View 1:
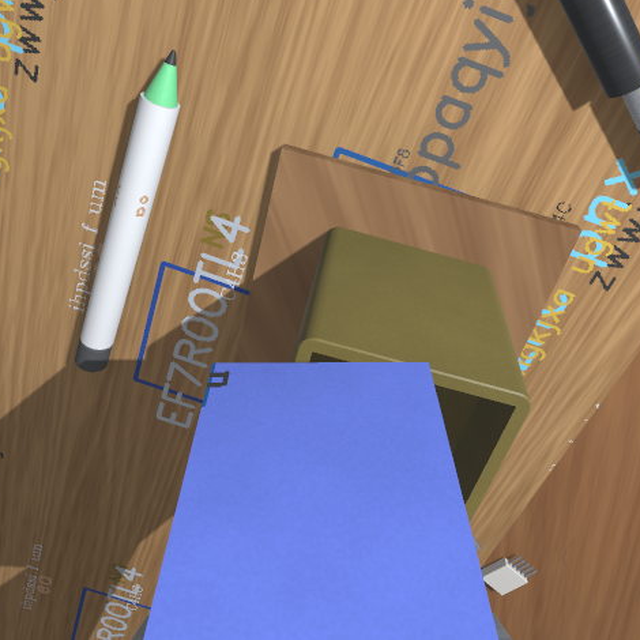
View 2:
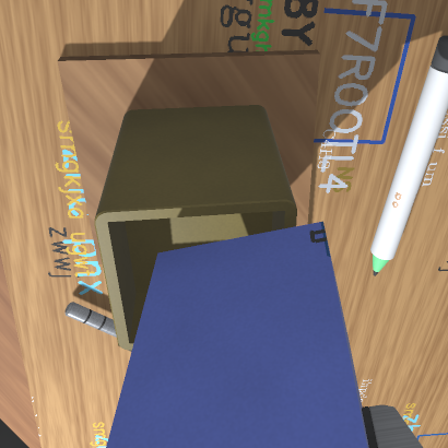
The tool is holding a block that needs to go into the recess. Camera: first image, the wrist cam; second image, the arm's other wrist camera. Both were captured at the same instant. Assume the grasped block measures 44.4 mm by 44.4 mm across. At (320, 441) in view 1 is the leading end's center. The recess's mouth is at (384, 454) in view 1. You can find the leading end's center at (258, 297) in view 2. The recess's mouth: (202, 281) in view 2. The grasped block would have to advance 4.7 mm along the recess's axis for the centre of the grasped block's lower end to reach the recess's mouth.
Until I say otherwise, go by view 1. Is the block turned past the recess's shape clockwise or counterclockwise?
counterclockwise
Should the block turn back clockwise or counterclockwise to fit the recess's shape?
clockwise
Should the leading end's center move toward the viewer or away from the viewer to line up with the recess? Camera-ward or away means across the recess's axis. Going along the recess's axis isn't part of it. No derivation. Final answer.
Away
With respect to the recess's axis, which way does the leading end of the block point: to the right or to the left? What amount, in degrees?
6 degrees left
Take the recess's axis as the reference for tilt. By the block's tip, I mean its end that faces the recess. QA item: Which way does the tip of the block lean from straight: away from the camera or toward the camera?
The tip leans 2° toward the camera.
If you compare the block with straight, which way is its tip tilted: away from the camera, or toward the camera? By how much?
Toward the camera, 2 degrees
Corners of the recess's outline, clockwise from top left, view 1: (312, 351), (516, 406), (445, 542), (269, 496)
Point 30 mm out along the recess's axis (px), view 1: (381, 568)
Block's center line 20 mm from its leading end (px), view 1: (321, 516)
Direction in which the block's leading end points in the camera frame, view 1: [-0.01, -0.49, 0.87]
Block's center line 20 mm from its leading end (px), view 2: (259, 358)
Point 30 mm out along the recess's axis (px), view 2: (204, 375)
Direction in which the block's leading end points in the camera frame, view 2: [-0.01, -0.49, 0.87]
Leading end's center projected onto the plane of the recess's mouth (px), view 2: (256, 285)
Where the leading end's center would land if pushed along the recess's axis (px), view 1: (323, 427)
